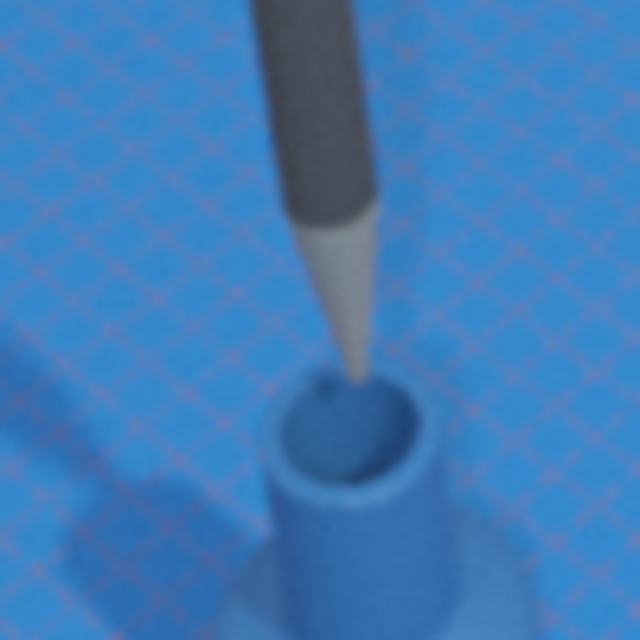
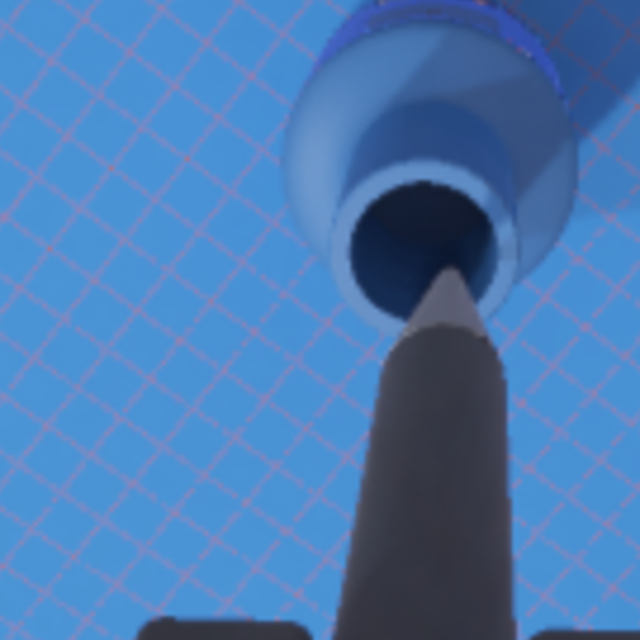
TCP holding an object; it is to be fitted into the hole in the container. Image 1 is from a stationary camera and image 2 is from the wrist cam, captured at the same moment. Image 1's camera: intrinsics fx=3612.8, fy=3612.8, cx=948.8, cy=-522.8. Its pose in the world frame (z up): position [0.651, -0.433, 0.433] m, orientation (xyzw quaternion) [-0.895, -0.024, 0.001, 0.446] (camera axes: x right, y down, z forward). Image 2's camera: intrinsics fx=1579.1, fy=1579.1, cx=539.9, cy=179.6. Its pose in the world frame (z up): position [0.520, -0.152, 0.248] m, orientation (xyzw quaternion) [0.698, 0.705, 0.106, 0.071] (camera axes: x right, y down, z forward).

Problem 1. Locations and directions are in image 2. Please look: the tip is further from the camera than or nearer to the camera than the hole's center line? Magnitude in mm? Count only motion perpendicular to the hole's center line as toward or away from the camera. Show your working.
Image 2: tip at (450, 278), hole at (424, 253)
Image 1: tip at (357, 374), hole at (350, 428)
Let g be the gap along the axis, d the offset away from image 2's camera, and s the offset to the right in image 2
s ≈ 3.0 mm
In image 2 it looks 2.5 mm out along the axis: 0.29 g + 0.96 d - 0.03 s = 2.5
In image 1 it looks 6.2 mm out along the axis: 0.63 g - 0.25 d + 0.74 s = 6.2
Solving: g = 6.6 mm, d = 0.7 mm
Answer: 0.7 mm further
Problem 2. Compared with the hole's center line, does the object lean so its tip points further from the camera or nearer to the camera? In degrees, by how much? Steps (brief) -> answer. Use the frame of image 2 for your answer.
Tip at (450, 278)
50 mm back along its center line: (437, 464)
If it were straight, that would be at (446, 473)
The difference has a component of 8.3 px nearer to the camera
At about 11.63 px/mm, that's 8.3 / 11.63 = 0.7 mm
Its tail end leans asin(0.7 / 50) = 1° that way, so its tip points further from the camera
Answer: 1° further
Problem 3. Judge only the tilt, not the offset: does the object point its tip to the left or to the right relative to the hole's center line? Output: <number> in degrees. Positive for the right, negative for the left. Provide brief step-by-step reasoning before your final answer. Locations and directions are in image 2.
Tip at (450, 278)
50 mm back along its center line: (437, 464)
If it were straight, that would be at (446, 473)
The difference has a component of 9.3 px to the left
At about 12.62 px/mm, that's 9.3 / 12.62 = 0.7 mm
Its tail end leans asin(0.7 / 50) = 1° that way, so its tip points to the right
Answer: +1
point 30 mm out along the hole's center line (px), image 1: (329, 263)
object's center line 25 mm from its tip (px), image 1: (336, 237)
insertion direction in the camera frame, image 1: [-0.02, 0.80, 0.60]
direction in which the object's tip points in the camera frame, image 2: [-0.03, -0.23, 0.97]
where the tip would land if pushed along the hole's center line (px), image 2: (450, 260)
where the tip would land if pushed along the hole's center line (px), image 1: (361, 409)
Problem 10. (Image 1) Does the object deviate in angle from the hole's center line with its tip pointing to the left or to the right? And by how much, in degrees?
1° right
